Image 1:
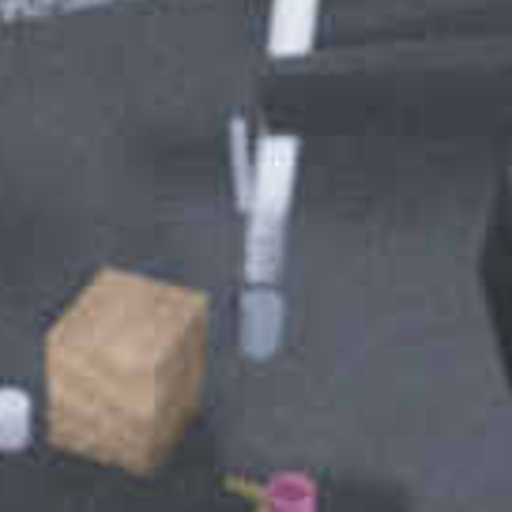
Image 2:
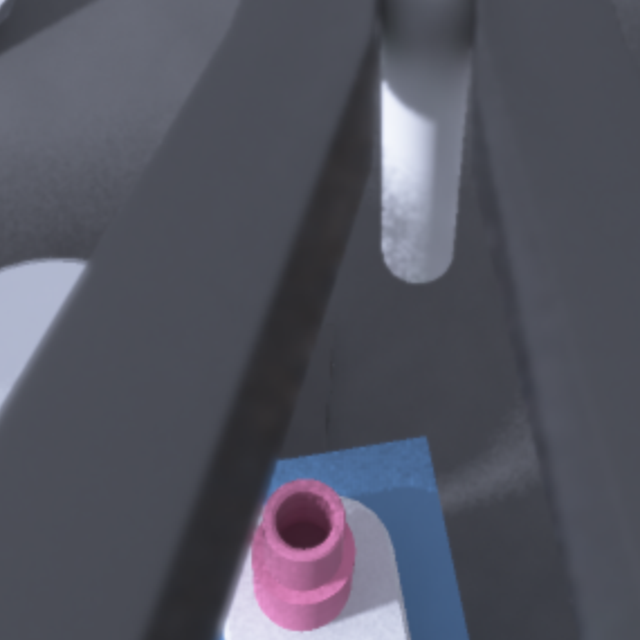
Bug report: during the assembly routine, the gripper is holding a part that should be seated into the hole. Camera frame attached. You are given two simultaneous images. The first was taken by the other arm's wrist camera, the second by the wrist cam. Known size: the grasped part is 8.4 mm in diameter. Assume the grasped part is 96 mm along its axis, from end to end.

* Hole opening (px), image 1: (291, 489)
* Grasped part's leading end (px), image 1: (261, 272)
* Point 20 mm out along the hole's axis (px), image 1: (298, 432)
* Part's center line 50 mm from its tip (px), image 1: (283, 92)
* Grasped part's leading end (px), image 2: (418, 251)
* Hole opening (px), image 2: (304, 518)
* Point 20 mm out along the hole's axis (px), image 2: (305, 472)
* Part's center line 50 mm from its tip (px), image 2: (427, 15)
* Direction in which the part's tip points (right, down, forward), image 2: [-0.02, 0.52, 0.85]
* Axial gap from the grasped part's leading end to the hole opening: 58 mm
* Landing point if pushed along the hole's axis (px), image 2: (390, 426)
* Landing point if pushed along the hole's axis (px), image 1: (246, 447)
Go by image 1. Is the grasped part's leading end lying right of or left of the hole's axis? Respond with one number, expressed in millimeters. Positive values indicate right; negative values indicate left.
-13
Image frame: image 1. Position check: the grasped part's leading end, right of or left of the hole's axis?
Left
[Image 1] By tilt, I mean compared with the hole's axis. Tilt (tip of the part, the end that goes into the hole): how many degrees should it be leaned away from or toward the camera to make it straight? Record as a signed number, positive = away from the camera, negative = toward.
-3°
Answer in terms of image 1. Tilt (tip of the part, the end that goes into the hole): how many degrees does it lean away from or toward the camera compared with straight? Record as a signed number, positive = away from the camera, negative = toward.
3°
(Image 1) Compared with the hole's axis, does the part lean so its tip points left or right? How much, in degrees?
Left, 2°
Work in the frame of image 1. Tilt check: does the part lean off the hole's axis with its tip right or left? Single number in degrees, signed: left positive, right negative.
2
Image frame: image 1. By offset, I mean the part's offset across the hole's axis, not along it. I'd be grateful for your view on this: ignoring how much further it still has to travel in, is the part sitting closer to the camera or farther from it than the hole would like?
farther
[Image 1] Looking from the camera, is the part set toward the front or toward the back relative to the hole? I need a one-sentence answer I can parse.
It is set toward the back.
